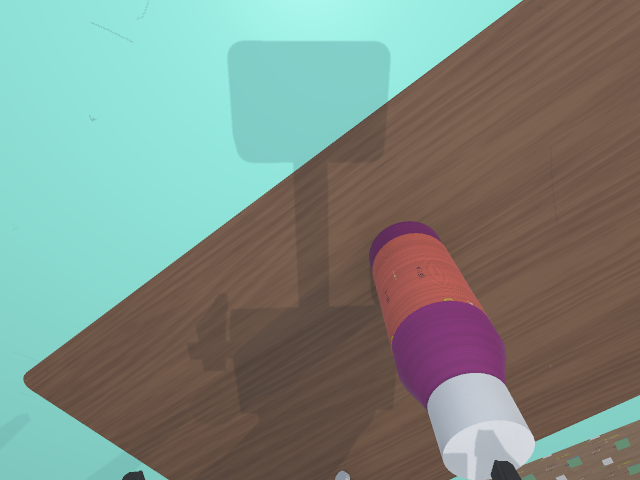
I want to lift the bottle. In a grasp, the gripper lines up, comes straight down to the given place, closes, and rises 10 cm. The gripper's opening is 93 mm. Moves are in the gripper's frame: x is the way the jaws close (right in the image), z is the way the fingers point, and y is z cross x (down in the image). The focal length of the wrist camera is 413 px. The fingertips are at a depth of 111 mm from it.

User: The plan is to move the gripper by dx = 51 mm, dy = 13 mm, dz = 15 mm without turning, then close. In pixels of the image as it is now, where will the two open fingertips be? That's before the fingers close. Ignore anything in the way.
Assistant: (333, 451) and (626, 443)

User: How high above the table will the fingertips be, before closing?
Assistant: 120 mm

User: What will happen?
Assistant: It's held firmly, and lifts cleanly.
